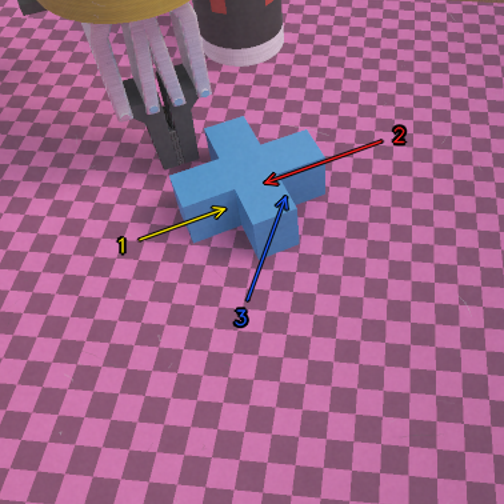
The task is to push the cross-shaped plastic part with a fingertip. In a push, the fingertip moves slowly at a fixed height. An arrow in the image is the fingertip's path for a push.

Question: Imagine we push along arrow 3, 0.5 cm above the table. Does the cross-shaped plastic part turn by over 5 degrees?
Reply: Yes
